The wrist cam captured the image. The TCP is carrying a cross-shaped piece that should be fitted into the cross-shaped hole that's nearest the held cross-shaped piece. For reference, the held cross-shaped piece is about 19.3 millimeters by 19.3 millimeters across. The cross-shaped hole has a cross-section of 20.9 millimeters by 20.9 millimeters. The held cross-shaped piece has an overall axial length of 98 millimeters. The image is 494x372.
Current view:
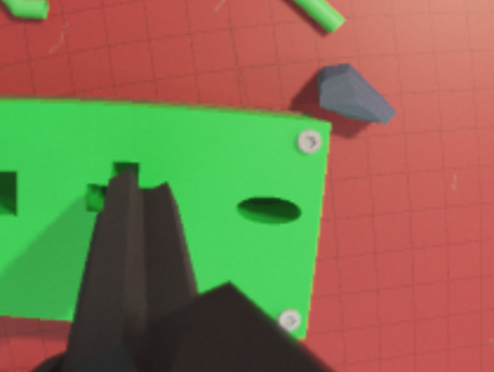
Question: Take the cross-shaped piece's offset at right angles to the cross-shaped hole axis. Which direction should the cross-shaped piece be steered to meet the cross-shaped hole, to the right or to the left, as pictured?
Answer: It should be steered to the left.
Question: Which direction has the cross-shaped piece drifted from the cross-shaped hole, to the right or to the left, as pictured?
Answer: It has drifted to the right.
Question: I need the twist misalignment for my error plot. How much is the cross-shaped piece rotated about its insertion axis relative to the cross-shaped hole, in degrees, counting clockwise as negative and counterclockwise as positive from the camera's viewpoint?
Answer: 28.3°
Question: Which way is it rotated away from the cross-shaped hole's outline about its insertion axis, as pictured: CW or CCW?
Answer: CCW
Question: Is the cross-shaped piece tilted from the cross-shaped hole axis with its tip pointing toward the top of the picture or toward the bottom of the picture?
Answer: up
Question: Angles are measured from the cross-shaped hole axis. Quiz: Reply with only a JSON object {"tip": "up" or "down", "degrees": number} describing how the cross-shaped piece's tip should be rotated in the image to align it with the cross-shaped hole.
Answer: {"tip": "down", "degrees": 3.8}
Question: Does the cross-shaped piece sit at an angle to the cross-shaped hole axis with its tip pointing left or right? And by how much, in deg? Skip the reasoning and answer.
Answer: left, 5.5°
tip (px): (137, 207)
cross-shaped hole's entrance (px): (123, 199)
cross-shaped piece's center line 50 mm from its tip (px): (136, 276)
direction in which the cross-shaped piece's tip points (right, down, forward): [-0.09, -0.38, 0.92]
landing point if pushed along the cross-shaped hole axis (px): (143, 197)
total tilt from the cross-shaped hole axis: 6.7°
